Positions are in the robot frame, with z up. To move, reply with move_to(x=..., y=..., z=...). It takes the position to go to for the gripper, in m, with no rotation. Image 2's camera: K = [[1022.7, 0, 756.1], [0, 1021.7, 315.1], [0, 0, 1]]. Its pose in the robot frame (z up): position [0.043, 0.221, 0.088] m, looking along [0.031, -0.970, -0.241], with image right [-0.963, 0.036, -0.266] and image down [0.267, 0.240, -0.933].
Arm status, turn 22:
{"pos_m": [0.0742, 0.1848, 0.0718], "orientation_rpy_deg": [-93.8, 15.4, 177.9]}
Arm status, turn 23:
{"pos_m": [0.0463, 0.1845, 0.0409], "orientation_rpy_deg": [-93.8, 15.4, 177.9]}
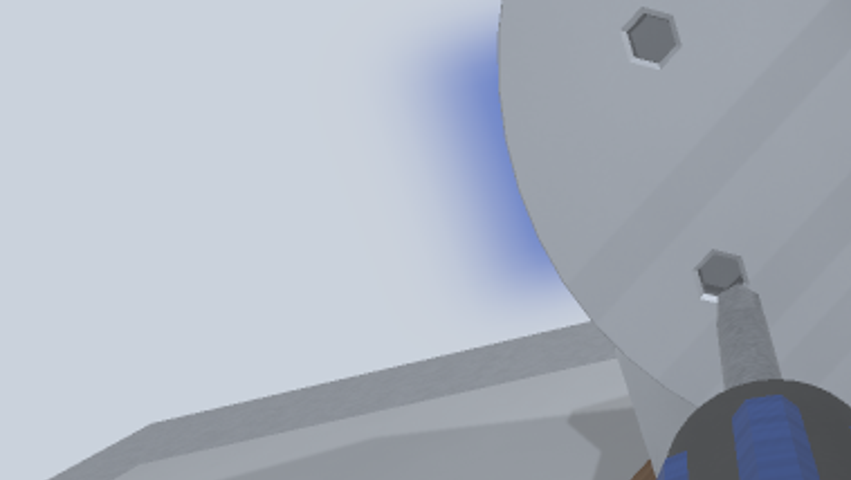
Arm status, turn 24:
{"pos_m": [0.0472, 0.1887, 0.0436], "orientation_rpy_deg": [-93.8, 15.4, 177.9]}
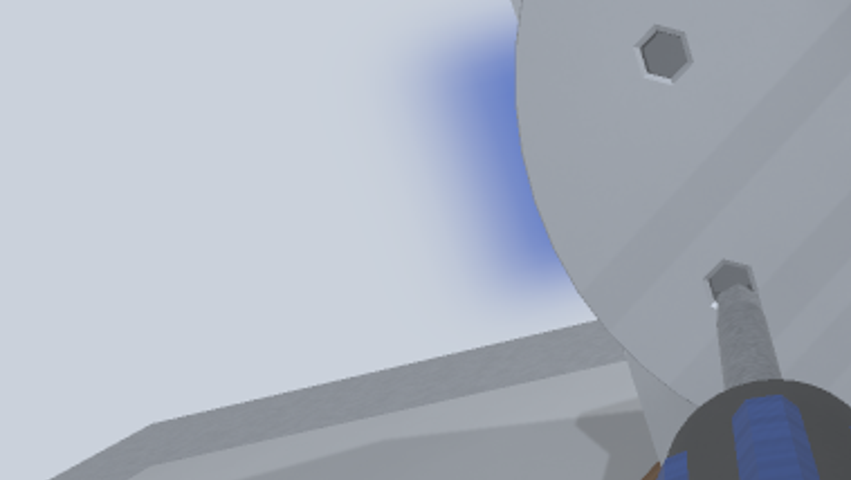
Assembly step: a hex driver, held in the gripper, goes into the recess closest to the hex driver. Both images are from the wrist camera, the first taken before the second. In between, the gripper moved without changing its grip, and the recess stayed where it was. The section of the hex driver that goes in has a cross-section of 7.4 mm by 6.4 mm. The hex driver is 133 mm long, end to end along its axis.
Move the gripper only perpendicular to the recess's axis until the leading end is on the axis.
move_to(x=0.0481, y=0.1887, z=0.0441)
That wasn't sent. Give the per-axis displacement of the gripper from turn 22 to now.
[-0.0270, 0.0039, -0.0282]
